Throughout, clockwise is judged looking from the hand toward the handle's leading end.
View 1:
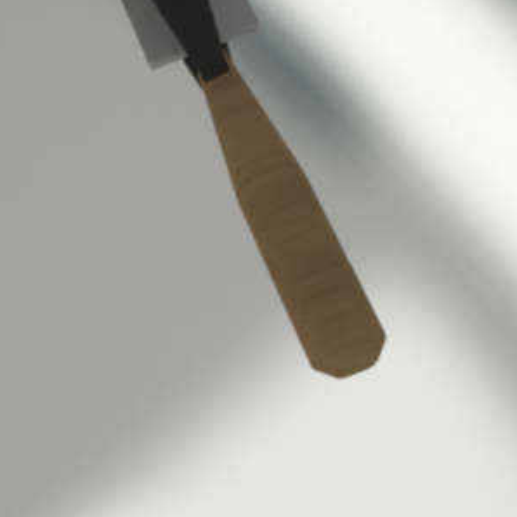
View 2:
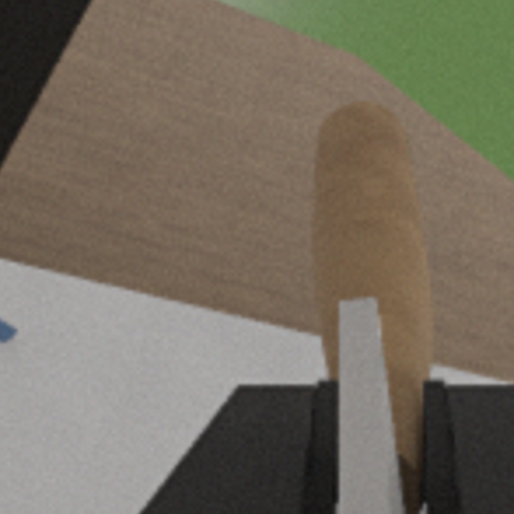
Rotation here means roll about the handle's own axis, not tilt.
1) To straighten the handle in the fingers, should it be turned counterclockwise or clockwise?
clockwise
